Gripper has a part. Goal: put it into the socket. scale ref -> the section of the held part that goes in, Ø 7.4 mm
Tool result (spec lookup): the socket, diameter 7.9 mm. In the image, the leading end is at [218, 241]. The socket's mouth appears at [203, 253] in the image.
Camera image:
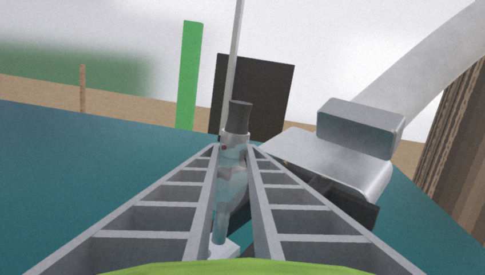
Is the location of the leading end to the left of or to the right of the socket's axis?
Right
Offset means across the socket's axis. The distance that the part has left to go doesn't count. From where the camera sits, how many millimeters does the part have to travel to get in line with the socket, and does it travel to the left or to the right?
7 mm, to the left
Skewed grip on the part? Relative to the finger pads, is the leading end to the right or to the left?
Left
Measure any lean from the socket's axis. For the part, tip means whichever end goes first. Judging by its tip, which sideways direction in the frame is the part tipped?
Left
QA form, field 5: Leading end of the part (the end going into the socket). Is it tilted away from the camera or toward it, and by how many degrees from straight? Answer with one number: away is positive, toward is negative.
-12°
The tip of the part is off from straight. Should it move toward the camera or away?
away
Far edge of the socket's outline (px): [204, 247]
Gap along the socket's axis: 11 mm
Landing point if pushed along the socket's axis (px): [217, 256]
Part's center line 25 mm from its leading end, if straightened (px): [219, 201]
